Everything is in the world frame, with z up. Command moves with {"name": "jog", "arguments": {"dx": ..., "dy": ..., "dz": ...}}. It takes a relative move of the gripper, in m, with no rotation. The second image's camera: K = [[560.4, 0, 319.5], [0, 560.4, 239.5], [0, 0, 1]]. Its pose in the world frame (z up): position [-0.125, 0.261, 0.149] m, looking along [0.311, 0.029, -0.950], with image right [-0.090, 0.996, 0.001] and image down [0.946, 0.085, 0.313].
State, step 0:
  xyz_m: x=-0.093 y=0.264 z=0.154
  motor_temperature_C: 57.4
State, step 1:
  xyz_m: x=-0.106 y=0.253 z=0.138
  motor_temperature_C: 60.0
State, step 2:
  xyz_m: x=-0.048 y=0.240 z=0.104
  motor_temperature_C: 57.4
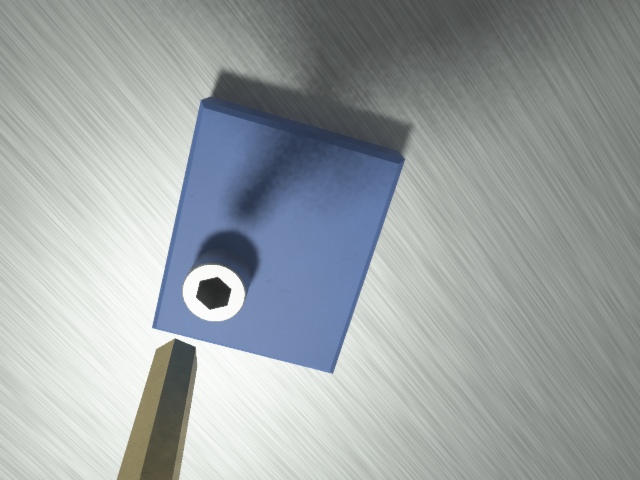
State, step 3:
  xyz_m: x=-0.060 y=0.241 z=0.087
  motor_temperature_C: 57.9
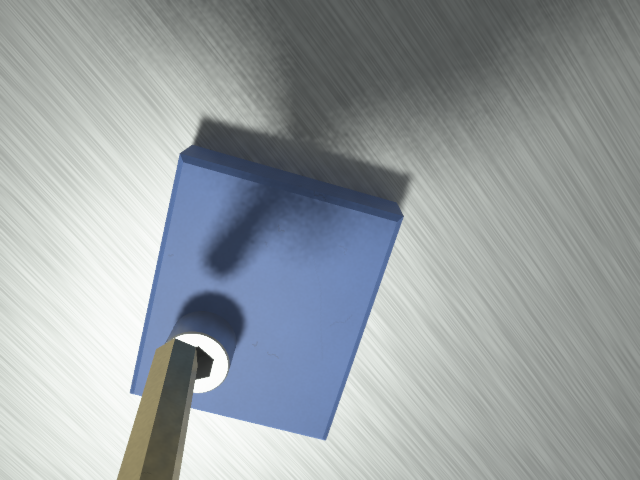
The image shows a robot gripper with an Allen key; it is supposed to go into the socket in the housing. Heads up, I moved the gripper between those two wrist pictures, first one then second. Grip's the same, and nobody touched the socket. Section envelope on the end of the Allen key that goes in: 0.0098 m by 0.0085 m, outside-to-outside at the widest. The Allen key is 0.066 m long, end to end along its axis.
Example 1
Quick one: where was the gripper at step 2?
x=-0.048 y=0.240 z=0.104

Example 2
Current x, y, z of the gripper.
x=-0.060 y=0.241 z=0.087

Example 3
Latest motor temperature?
57.9 C
